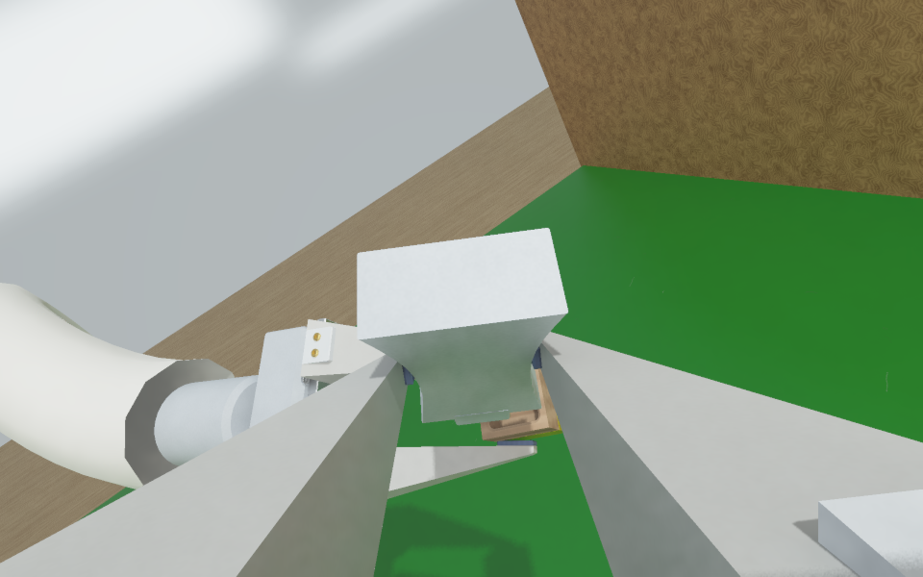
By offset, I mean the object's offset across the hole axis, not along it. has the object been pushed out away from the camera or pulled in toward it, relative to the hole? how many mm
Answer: pulled in toward the camera, 1 mm
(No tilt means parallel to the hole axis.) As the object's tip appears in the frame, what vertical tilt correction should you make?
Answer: Tip tilted up
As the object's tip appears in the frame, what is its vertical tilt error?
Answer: Tip tilted down
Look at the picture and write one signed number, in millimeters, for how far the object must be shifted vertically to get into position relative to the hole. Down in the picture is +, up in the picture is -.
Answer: -3 mm
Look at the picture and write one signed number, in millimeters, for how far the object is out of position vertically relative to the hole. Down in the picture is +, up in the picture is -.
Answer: +3 mm
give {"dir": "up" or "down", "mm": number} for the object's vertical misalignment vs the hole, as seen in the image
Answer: {"dir": "down", "mm": 3}
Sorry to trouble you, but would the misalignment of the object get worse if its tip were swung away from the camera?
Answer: Yes
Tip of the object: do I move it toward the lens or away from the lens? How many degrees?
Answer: Toward the lens, 21°
